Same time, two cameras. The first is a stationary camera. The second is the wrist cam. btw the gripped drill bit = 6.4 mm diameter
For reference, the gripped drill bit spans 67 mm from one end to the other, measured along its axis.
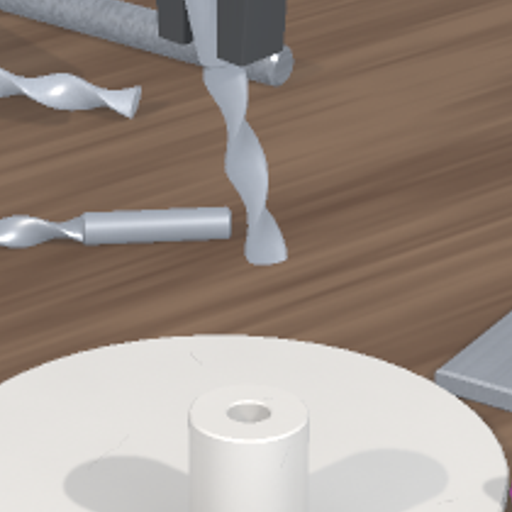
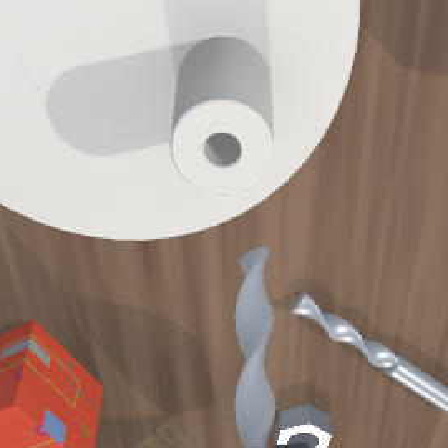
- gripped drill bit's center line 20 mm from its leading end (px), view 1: (242,152)
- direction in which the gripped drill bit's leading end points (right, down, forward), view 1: [0.19, 0.74, 0.64]
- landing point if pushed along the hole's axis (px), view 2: (253,155)
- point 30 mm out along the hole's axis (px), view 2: (218,251)
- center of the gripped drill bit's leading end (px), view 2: (254,256)
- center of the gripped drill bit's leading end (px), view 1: (267,259)
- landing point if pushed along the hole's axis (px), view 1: (266,427)
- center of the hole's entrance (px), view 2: (222,150)
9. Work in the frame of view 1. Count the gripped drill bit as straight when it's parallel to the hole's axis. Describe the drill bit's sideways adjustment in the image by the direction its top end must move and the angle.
Right, 11°
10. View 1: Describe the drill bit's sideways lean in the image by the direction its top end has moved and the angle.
Left, 11°
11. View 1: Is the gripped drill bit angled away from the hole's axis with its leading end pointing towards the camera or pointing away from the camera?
away
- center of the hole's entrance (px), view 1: (248,411)
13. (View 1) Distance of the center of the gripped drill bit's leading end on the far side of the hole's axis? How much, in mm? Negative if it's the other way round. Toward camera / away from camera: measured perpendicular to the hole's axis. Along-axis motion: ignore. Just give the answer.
-5
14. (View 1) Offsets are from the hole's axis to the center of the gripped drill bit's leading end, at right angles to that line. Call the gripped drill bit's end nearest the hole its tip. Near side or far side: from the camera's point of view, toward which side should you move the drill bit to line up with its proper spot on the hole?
Far side
